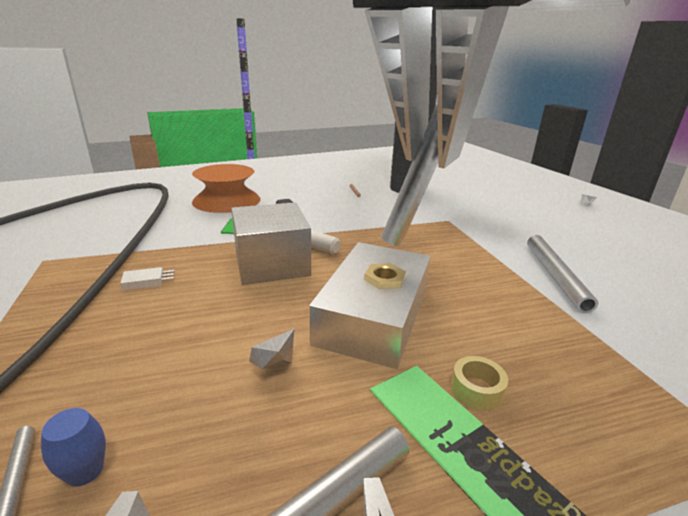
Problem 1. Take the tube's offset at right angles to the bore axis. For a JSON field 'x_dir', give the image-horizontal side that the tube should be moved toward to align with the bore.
left
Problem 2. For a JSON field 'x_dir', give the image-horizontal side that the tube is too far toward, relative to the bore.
right
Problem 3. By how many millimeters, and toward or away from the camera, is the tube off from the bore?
10.9 mm away from the camera.
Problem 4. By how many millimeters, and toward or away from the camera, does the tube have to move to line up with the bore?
10.9 mm toward the camera.
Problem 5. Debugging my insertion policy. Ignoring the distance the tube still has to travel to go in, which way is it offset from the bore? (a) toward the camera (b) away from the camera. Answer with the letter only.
b
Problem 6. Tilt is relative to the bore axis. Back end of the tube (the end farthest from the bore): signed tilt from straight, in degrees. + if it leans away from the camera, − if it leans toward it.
4°
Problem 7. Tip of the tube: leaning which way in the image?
Left
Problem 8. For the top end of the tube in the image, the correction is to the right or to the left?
left
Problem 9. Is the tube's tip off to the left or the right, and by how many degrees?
The left, 17°
